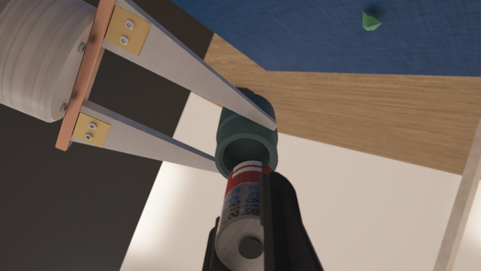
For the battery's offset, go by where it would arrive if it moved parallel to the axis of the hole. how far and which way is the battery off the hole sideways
4 mm right

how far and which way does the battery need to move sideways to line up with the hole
4 mm left

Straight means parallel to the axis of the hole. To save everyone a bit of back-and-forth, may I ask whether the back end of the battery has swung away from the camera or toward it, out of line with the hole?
Toward

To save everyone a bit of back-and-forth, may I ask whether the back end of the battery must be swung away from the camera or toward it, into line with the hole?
Away

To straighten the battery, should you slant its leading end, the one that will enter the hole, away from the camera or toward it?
toward

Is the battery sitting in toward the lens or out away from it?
out
